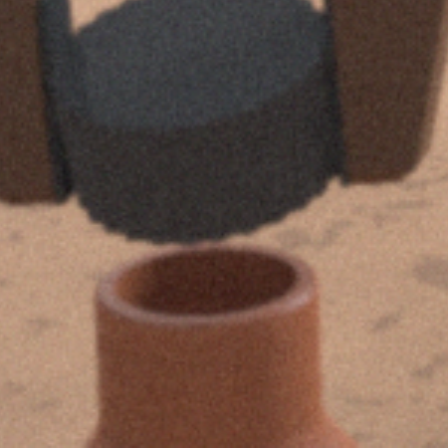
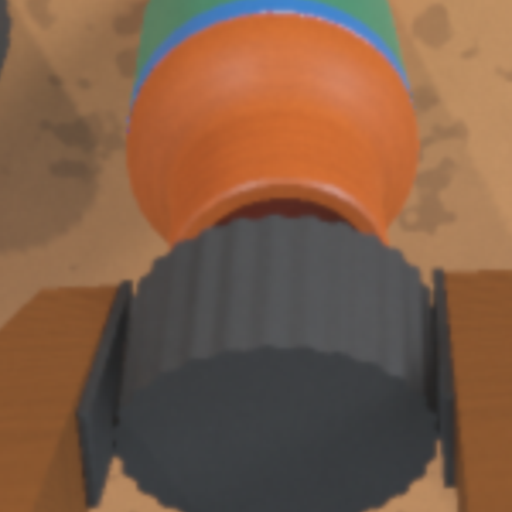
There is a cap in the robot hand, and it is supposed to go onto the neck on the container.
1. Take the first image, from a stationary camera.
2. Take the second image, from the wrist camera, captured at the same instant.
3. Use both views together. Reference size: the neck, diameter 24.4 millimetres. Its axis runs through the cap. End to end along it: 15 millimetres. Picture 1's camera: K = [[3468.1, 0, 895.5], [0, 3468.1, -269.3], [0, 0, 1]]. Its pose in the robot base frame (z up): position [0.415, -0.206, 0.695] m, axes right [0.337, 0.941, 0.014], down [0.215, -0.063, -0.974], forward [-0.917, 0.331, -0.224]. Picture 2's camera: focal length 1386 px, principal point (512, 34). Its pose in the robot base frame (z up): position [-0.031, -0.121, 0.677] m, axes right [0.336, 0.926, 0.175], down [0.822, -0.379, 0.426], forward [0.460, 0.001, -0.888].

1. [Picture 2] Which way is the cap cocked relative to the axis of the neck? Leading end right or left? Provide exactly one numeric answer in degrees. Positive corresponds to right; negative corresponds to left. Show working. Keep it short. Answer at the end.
Leading end at (284, 316)
10 mm back along its center line: (280, 400)
If it were straight, that would be at (287, 380)
The difference has a component of 8.3 px left
At about 10.72 px/mm, that's 8.3 / 10.72 = 0.8 mm
Its rear end leans asin(0.8 / 10) = 5° that way, so its leading end points right
Answer: 5

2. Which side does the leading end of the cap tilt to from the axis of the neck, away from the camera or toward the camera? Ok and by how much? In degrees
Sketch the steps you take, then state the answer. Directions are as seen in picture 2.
Leading end at (284, 316)
10 mm back along its center line: (280, 400)
If it were straight, that would be at (287, 380)
The difference has a component of 21.8 px away from the camera
At about 8.38 px/mm, that's 21.8 / 8.38 = 2.6 mm
Its rear end leans asin(2.6 / 10) = 15° that way, so its leading end points toward the camera
Answer: Toward, 15°

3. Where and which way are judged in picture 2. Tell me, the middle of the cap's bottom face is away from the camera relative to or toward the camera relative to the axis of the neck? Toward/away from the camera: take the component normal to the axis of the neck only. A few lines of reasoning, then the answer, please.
Picture 2: leading end at (284, 316), neck at (280, 275)
Picture 1: leading end at (212, 164), neck at (206, 281)
Let g be the gap along the axis, d the offset away from picture 2's camera, and s the offset to the right in picture 2
s ≈ 0.2 mm
In picture 2 it looks 4.0 mm out along the axis: 0.57 g + 0.82 d = 4.0
In picture 1 it looks 12.7 mm out along the axis: 0.93 g - 0.36 d - 0.09 s = 12.7
Solving: g = 12.3 mm, d = -3.6 mm
Answer: Toward
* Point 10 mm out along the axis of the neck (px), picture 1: (204, 195)
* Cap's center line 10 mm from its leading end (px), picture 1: (197, 89)
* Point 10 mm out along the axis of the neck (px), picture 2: (283, 331)
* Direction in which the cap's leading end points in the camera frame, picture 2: [-0.08, -0.65, 0.76]
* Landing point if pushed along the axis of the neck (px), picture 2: (281, 247)
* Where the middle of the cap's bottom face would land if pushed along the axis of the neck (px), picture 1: (216, 269)

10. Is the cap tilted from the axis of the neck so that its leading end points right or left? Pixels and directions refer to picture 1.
Right

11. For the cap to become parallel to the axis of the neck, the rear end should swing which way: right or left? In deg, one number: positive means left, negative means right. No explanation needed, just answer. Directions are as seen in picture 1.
-8

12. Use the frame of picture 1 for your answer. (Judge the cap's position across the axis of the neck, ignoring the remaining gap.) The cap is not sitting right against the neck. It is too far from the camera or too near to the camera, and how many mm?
Too far from the camera, by 3.5 mm.

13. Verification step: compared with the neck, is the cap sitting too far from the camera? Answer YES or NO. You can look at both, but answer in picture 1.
YES
